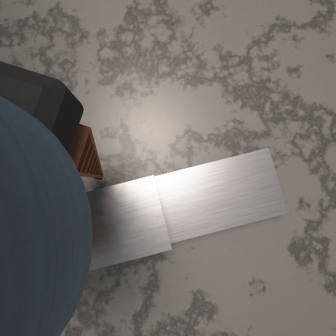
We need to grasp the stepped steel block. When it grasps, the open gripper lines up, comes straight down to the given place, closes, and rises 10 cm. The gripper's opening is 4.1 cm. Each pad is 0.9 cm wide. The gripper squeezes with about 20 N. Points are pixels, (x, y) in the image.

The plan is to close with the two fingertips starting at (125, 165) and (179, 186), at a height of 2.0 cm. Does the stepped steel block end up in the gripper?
No
